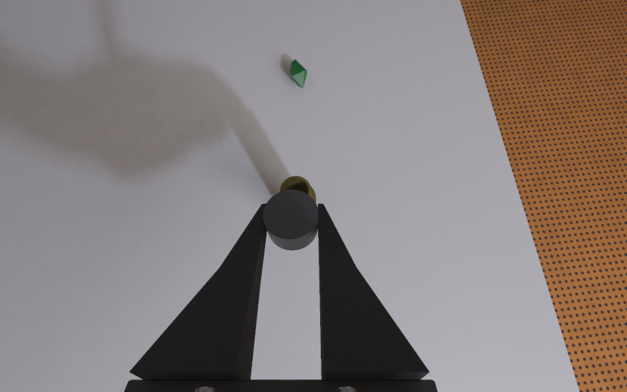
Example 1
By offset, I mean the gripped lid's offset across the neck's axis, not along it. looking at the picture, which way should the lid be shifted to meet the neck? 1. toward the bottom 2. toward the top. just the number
2

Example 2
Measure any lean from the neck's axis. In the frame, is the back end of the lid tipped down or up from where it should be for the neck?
up

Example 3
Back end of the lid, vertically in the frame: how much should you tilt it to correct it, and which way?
15.4°, down

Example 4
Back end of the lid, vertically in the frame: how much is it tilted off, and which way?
15.4°, up
